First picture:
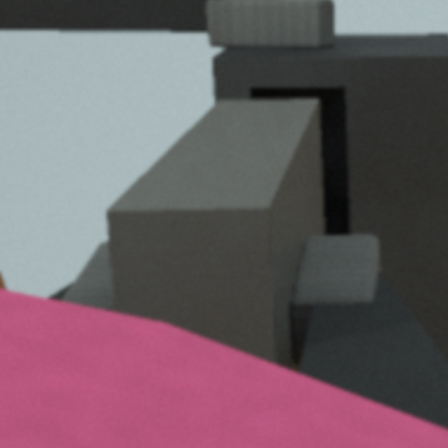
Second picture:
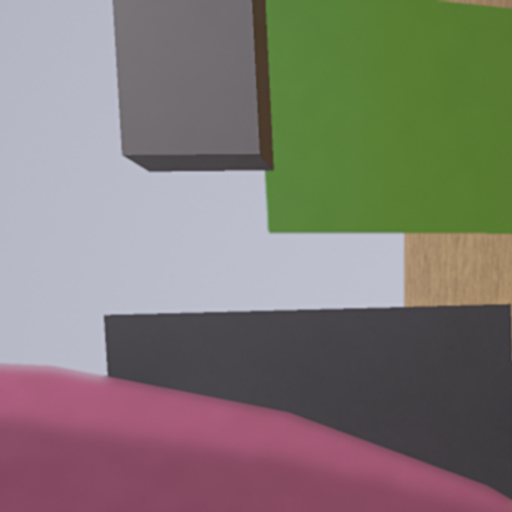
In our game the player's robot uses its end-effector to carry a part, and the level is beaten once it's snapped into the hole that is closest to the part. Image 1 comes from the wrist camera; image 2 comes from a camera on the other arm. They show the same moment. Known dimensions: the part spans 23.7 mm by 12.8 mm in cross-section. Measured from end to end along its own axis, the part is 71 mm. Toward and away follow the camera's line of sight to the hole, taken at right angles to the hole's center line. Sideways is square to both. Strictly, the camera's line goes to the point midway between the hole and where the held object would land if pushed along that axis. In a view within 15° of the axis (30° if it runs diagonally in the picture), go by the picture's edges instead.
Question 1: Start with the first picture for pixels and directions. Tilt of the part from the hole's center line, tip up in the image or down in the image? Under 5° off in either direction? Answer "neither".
neither

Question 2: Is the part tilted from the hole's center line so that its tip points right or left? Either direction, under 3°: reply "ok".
ok

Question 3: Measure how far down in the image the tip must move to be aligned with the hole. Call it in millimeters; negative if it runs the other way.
2.3

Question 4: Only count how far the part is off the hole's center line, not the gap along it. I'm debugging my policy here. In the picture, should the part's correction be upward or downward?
Downward

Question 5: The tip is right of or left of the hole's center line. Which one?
left

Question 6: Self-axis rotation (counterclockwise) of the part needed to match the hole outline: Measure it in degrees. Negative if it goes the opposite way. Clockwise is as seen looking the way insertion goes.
0

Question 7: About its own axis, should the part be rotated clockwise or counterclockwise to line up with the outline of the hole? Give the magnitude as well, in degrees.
0°

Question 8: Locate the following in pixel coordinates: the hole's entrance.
(301, 169)

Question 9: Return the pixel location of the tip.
(273, 188)

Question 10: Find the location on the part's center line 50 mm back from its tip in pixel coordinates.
(227, 284)

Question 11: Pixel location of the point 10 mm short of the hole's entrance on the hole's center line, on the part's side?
(295, 181)

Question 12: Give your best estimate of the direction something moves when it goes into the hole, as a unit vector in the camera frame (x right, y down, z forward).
[-0.12, -0.22, 0.97]

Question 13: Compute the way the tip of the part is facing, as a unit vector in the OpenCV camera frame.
[-0.13, -0.22, 0.97]

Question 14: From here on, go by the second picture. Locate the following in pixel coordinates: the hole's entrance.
(225, 313)

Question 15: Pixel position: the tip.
(202, 163)

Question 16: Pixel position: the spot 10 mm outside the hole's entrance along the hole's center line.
(222, 260)

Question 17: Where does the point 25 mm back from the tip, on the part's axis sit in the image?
(194, 25)

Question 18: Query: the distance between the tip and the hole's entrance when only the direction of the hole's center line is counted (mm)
27.9 mm

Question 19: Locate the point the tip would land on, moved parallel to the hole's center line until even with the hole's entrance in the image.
(210, 313)

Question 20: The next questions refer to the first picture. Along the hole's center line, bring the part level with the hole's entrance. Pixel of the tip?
(291, 154)

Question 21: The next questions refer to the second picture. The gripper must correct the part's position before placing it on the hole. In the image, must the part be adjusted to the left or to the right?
To the right

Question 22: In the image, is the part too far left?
Yes
